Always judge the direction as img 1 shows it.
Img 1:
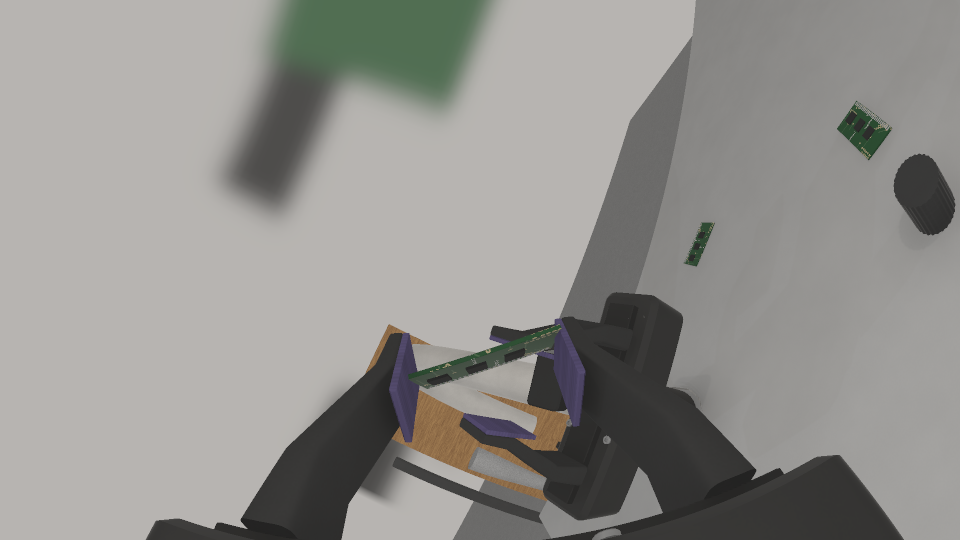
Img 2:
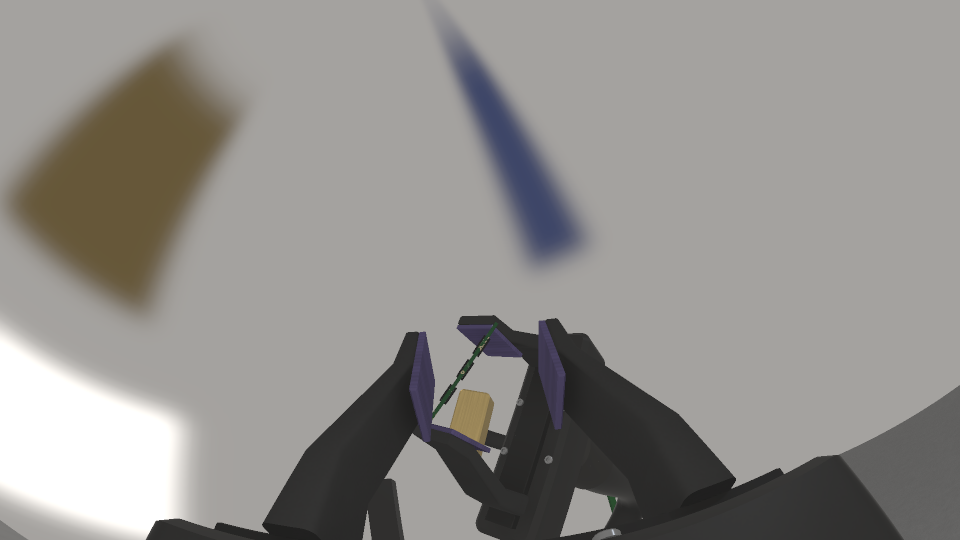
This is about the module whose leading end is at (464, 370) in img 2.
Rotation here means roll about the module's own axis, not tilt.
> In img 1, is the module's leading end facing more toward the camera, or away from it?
away

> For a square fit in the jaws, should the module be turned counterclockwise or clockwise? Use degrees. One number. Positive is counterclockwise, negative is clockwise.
-13

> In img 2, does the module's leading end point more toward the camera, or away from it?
toward
